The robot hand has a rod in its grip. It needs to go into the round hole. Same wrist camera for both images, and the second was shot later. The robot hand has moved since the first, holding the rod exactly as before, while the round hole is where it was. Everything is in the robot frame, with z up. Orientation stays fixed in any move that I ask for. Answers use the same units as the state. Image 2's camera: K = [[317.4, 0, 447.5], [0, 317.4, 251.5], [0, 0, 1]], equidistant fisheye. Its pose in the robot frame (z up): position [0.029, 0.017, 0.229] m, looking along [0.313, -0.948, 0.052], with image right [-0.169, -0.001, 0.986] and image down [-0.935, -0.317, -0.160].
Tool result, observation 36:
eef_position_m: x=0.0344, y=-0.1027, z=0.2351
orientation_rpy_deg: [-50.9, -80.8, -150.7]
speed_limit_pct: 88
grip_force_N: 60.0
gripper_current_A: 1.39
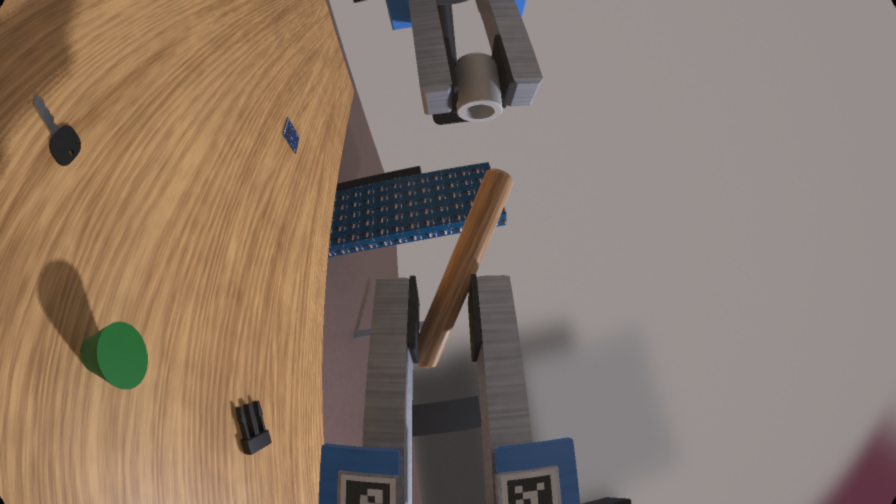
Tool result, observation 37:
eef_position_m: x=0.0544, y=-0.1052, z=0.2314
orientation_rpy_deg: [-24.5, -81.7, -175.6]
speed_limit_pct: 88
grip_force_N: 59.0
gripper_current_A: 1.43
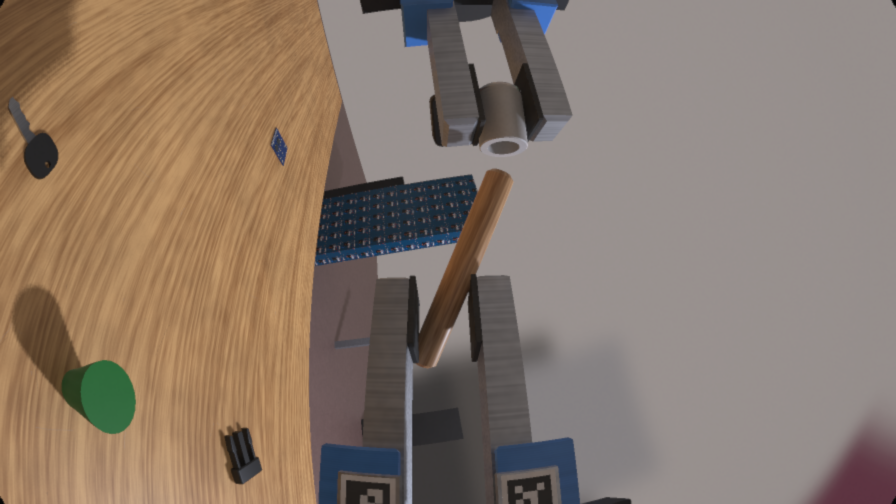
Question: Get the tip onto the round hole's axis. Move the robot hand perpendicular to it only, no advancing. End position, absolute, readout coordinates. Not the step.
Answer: x=0.0535, y=-0.1015, z=0.2321

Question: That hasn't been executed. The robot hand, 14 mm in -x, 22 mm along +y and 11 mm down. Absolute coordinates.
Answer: x=0.0404, y=-0.0832, z=0.2204

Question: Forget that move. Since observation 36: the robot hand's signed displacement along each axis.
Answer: x=0.0200, y=-0.0025, z=-0.0037
